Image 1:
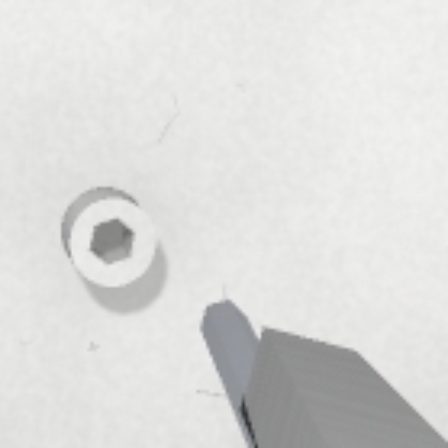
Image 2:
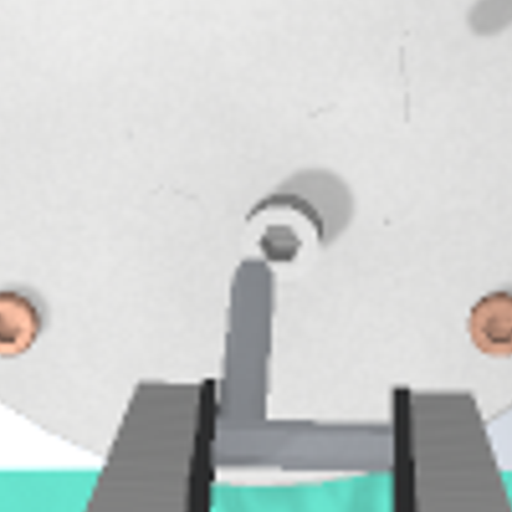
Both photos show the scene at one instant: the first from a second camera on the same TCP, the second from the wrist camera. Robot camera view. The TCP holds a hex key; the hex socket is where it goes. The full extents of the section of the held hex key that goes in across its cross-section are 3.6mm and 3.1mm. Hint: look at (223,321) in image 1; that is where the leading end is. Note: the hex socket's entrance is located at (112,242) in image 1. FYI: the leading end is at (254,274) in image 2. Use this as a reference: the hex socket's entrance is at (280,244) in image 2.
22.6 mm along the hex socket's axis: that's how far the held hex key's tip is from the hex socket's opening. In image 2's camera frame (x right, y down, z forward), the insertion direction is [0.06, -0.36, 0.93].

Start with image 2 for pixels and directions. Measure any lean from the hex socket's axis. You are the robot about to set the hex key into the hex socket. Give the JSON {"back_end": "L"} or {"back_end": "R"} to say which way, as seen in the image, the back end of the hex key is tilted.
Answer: {"back_end": "R"}

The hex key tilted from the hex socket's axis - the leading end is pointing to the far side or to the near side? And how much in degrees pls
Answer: 4° to the near side

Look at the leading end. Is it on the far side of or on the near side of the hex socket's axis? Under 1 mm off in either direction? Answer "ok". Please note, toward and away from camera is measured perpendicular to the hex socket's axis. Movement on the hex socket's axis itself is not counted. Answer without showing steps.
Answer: Near side
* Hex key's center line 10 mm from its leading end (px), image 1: (243,367)
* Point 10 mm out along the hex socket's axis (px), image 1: (135,271)
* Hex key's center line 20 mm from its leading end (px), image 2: (245,374)
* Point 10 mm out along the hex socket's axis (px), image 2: (270,276)
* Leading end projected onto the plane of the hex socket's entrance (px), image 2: (277,201)
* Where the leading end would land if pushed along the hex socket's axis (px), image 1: (160,249)
